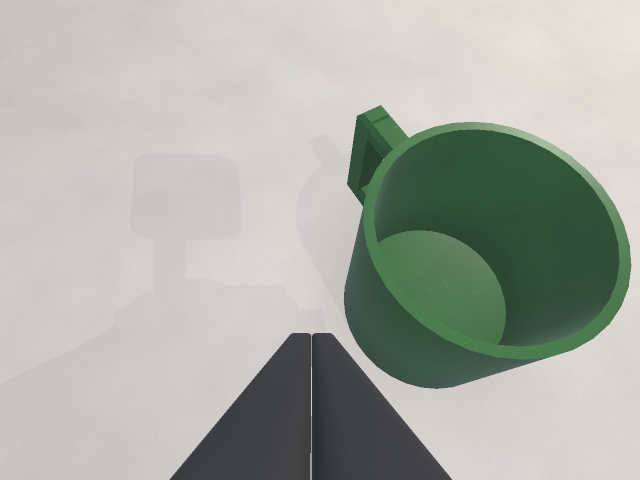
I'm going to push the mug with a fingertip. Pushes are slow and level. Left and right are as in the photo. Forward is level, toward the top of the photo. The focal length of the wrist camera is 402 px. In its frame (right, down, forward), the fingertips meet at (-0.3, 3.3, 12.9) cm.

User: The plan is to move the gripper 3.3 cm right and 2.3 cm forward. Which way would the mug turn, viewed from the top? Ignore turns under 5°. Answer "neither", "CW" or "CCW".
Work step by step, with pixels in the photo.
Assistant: The push goes from (311, 341) to (408, 273).
In the photo, it goes mostly right.
The center of mass is at (438, 266). Projected to the push's height, it's at (463, 234).
The push's line passes through the center of mass.
Pushing right, through the center of mass, slides it with almost no turn.
Answer: neither

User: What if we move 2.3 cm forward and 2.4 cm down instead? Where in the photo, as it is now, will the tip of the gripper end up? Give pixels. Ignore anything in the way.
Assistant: (312, 297)

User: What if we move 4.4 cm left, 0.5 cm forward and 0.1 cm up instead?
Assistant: (177, 324)

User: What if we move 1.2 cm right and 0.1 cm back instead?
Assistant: (347, 344)

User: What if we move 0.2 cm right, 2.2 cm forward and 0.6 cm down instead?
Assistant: (318, 283)

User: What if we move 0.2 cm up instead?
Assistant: (311, 340)

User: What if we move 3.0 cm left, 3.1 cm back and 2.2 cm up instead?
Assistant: (182, 456)

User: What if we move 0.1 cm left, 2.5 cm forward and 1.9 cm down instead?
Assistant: (310, 285)

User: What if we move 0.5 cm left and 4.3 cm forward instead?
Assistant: (299, 223)
